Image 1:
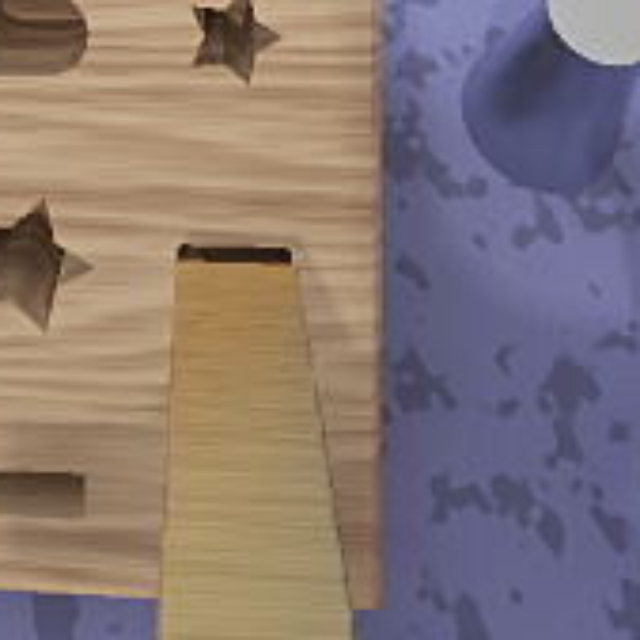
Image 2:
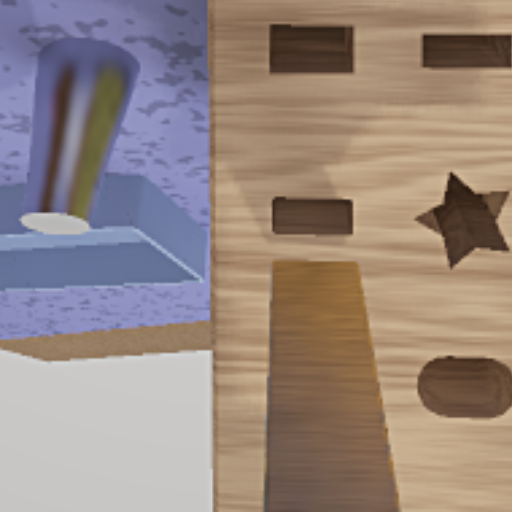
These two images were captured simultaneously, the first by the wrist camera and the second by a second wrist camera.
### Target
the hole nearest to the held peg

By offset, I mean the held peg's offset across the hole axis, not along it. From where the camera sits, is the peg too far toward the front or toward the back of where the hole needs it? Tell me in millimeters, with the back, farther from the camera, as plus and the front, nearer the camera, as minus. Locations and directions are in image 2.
+6 mm

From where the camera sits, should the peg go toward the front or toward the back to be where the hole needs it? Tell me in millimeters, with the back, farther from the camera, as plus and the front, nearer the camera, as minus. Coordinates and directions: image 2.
-6 mm

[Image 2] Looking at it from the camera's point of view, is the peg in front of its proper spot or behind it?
behind
